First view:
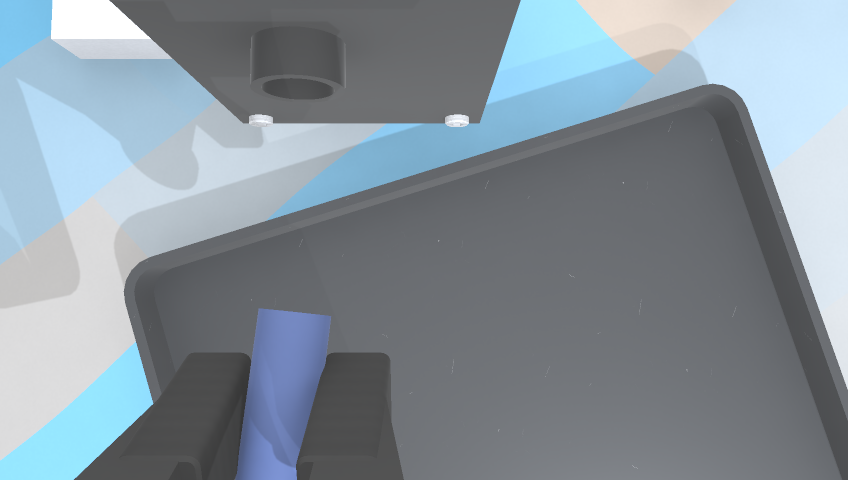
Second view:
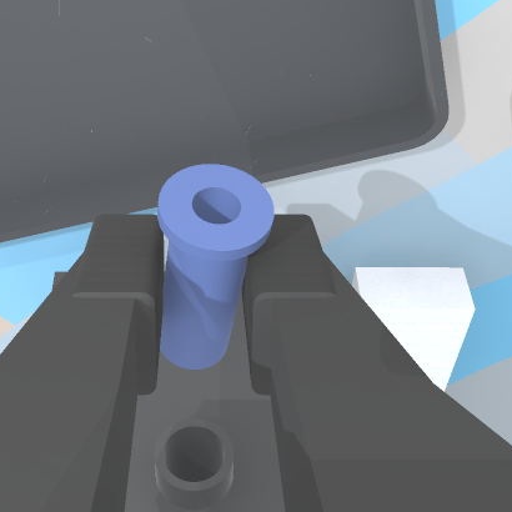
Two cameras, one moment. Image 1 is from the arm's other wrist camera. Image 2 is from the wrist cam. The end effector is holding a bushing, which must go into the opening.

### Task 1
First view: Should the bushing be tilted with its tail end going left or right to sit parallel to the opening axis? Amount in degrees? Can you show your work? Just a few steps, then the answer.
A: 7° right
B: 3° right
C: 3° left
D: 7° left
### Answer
Leading end at (295, 312)
20 mm back along its center line: (277, 446)
If it were straight, that would be at (293, 445)
The difference has a component of 15.5 px left
At about 6.79 px/mm, that's 15.5 / 6.79 = 2.3 mm
Its tail end leans asin(2.3 / 20) = 7° that way, so its leading end points right
Answer: A
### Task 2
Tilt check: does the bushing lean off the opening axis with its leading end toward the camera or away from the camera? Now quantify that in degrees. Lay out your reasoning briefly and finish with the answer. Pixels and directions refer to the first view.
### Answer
If it were straight, the bushing would be seen about 92° from end-on
It's seen about 90° from end-on
Its tail end leans 92 - 90 = 2° toward the camera, so its leading end points away from the camera
Answer: 2° away
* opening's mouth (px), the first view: (298, 89)
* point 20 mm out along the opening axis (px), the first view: (296, 216)
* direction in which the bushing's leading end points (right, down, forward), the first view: [0.10, -0.99, 0.13]
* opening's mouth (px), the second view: (194, 453)
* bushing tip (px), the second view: (192, 338)
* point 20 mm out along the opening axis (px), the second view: (193, 392)
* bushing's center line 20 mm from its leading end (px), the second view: (207, 258)
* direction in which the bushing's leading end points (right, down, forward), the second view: [-0.10, 0.66, 0.74]
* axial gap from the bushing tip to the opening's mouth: 34.9 mm
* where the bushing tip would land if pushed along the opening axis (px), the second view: (193, 452)
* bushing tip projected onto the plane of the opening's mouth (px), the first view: (298, 89)
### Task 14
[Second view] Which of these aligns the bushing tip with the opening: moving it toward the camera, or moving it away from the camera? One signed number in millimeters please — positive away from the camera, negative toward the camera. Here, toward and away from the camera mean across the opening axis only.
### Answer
-0.1
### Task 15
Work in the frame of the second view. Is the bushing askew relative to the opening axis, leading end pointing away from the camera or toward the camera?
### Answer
away
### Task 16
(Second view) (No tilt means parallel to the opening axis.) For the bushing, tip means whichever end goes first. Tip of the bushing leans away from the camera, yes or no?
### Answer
Yes
